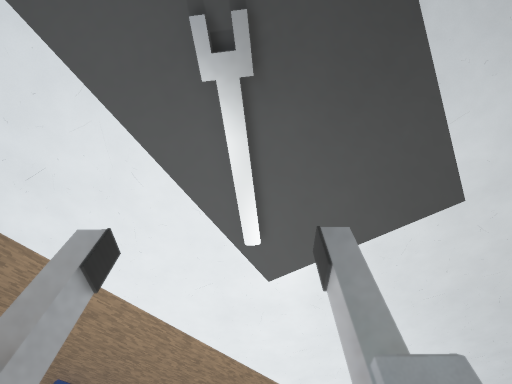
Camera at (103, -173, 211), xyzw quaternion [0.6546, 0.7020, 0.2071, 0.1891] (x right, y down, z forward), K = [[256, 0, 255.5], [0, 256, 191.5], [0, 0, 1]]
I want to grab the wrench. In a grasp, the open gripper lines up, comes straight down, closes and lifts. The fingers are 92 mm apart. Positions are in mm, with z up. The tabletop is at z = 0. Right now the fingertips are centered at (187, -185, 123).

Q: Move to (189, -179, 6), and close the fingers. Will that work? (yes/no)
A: yes
